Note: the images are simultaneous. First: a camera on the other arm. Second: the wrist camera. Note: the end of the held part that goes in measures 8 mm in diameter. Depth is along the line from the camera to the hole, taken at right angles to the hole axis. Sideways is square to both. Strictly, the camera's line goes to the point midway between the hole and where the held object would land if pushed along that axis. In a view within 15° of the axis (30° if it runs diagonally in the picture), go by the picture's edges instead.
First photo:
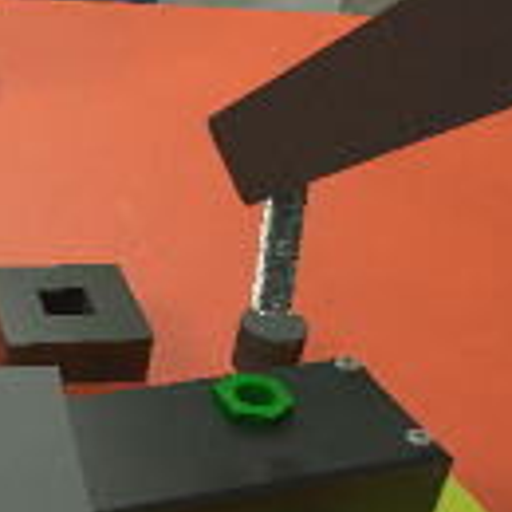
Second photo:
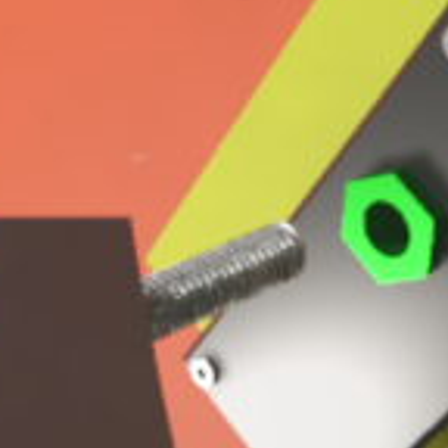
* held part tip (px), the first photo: [271, 307]
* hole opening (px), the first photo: [254, 394]
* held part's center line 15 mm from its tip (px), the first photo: [280, 239]
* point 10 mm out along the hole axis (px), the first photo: [264, 354]
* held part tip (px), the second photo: [287, 249]
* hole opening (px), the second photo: [386, 229]
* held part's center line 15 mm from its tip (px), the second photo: [199, 288]
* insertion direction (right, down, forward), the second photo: [0.75, -0.33, 0.58]
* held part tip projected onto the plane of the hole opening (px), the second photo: [375, 203]
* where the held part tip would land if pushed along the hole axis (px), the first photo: [253, 383]
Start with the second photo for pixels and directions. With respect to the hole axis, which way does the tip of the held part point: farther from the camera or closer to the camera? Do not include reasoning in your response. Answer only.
closer
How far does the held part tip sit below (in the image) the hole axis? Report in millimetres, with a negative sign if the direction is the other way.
-4
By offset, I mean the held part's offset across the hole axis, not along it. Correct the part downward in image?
Yes
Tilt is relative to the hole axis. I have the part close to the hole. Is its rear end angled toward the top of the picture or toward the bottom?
Top
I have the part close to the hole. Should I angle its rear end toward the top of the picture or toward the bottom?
Bottom
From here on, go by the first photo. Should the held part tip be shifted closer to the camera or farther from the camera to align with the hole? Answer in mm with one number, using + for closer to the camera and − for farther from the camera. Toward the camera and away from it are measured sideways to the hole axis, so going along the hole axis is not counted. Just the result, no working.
4
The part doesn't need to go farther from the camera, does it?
No, it doesn't.
